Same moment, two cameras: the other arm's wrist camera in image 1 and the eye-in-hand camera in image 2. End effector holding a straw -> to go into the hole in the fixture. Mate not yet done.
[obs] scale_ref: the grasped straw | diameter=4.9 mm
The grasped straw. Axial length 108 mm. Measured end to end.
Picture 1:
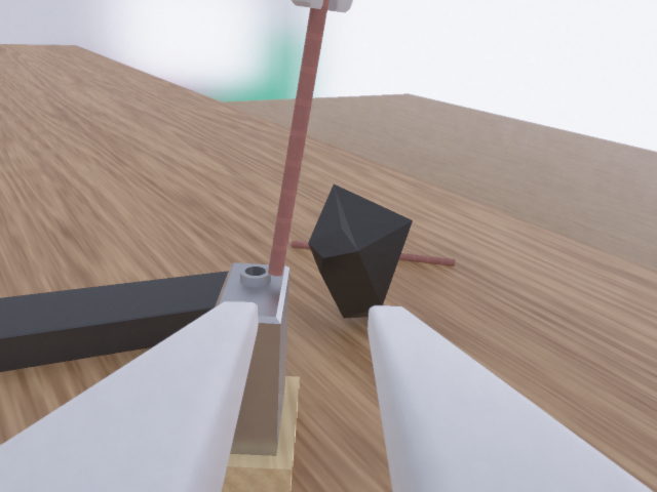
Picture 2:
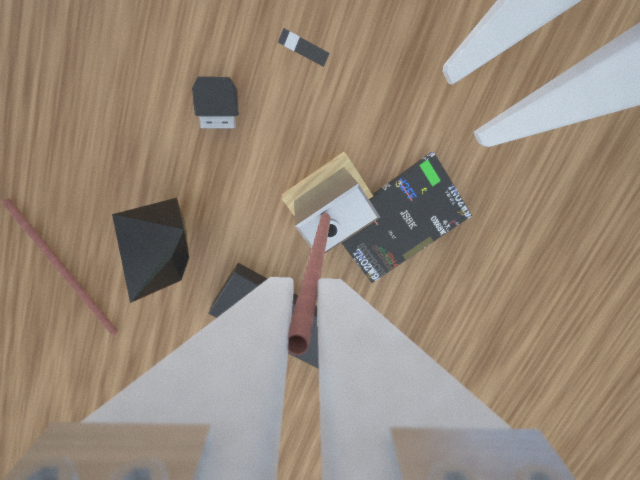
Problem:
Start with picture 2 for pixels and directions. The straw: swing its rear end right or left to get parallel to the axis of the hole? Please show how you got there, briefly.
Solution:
Tip at [325, 218]
50 mm back along its center line: [317, 251]
If it were straight, that would be at [338, 258]
The difference has a component of 17.5 px left
At about 2.86 px/mm, that's 17.5 / 2.86 = 6.1 mm
Its rear end leans asin(6.1 / 50) = 7° that way, so its tip points right
Answer: right
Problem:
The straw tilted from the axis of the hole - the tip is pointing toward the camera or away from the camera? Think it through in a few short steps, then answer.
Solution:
Tip at [325, 218]
50 mm back along its center line: [317, 251]
If it were straight, that would be at [338, 258]
The difference has a component of 11.8 px toward the camera
At about 2.65 px/mm, that's 11.8 / 2.65 = 4.5 mm
Its rear end leans asin(4.5 / 50) = 5° that way, so its tip points away from the camera
Answer: away
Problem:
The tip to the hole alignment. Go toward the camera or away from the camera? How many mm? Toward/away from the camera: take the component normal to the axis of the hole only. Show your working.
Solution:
Picture 2: tip at [325, 218], hole at [330, 230]
Picture 1: tip at [275, 273], hole at [255, 271]
Let g be the gap along the axis, d the offset away from picture 2's camera, and s the offset to the right in picture 2
s ≈ -0.4 mm
In picture 2 it looks -6.3 mm out along the axis: 0.33 g + 0.94 d = -6.3
In picture 1 it looks -0.7 mm out along the axis: 0.89 g + 0.18 d - 0.42 s = -0.7
Solving: g = 0.4 mm, d = -6.8 mm
Answer: away, 6.8 mm
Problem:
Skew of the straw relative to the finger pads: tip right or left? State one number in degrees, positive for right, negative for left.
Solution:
5
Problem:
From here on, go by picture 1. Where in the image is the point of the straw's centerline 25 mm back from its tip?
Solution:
[287, 199]
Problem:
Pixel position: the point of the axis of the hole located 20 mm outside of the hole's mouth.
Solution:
[255, 214]
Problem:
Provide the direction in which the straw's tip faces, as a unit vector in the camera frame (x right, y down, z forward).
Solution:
[-0.19, 0.93, 0.32]
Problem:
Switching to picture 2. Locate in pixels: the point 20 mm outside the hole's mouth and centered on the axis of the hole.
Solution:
[335, 245]
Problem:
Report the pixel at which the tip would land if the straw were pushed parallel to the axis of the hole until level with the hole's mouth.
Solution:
[325, 217]
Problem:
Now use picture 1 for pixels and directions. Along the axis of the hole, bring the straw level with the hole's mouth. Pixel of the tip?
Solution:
[275, 274]
